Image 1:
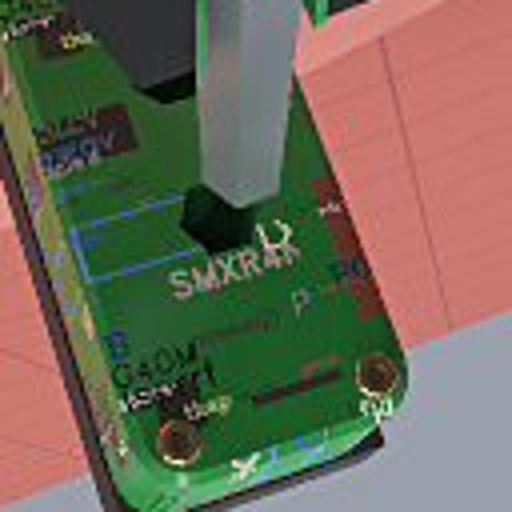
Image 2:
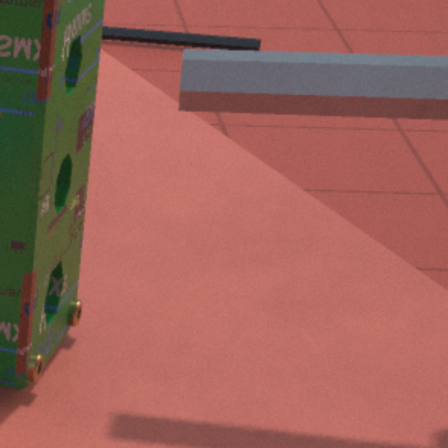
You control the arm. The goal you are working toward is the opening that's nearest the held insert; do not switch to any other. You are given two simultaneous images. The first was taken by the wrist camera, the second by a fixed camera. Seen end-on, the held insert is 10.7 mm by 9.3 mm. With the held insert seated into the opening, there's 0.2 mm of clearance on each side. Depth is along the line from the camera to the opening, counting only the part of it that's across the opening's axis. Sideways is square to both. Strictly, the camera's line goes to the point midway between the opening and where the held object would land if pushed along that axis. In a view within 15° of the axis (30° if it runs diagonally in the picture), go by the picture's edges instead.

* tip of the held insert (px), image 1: [243, 166]
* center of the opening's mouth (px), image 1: [219, 215]
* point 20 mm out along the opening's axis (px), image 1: [244, 166]
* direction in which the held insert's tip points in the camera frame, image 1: [-0.02, 0.34, 0.94]
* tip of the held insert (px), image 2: [181, 80]
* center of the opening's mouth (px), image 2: [73, 65]
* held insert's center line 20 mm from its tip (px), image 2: [298, 83]
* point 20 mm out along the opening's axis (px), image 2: [183, 79]
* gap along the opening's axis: 19.7 mm
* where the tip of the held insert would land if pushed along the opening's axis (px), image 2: [73, 66]
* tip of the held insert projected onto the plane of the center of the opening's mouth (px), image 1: [218, 214]
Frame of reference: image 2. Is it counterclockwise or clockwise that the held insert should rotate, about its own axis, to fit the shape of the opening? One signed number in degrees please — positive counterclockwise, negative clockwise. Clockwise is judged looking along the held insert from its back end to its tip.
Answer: -3.1
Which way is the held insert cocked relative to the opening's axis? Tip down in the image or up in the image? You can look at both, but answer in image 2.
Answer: down
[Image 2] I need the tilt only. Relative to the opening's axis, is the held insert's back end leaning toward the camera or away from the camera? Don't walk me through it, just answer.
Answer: away
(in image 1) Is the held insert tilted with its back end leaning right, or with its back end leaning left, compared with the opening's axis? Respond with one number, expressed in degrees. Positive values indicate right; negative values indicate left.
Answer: -5.7
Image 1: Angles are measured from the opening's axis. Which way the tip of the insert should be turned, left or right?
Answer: It should be turned to the left.
